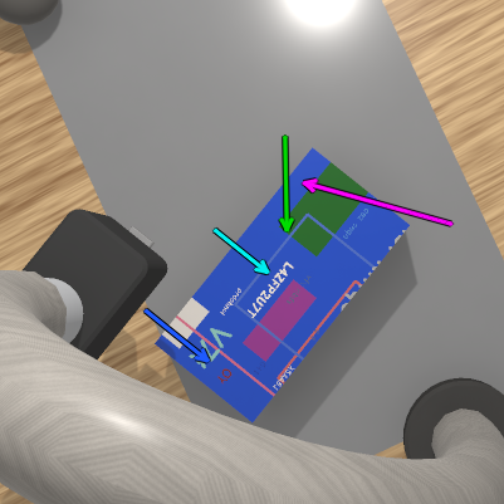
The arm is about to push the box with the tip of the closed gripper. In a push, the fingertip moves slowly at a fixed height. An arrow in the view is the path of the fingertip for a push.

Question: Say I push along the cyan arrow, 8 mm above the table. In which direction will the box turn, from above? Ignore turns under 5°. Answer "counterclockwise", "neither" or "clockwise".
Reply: neither
